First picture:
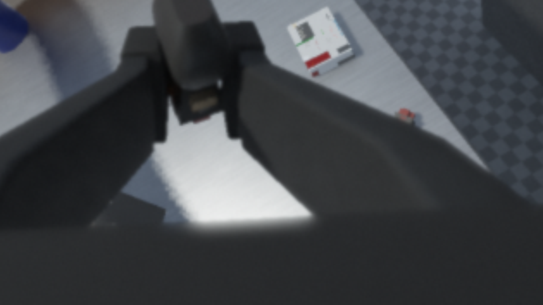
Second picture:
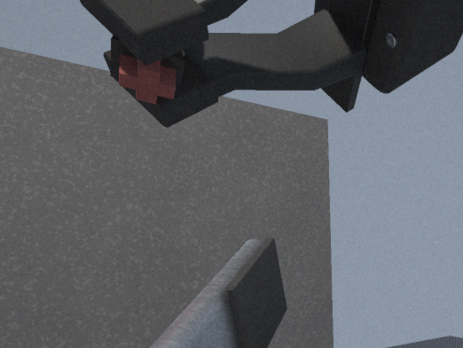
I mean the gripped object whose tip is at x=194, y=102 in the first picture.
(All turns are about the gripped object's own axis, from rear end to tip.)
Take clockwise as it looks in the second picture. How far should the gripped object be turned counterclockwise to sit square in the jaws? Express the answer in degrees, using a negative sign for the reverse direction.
+16
